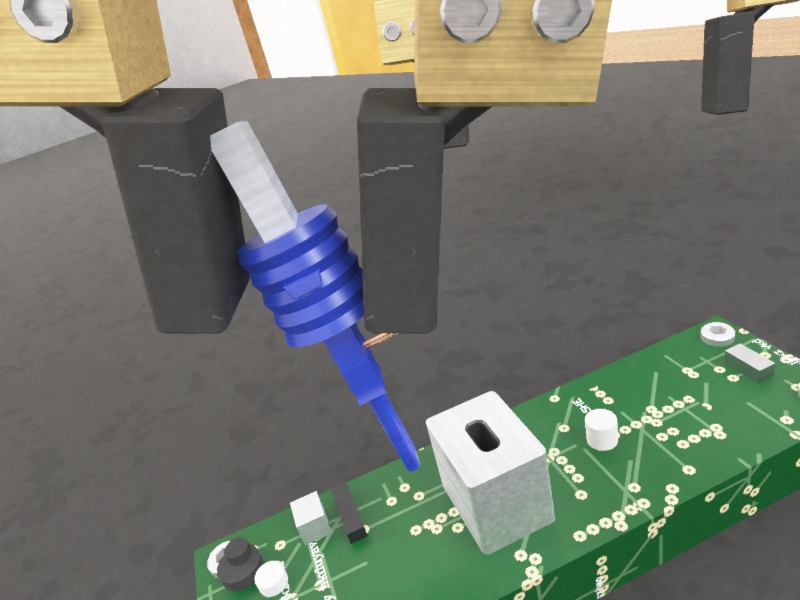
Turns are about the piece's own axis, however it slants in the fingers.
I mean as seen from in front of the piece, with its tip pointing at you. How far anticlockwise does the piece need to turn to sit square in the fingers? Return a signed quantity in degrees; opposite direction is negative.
8.5
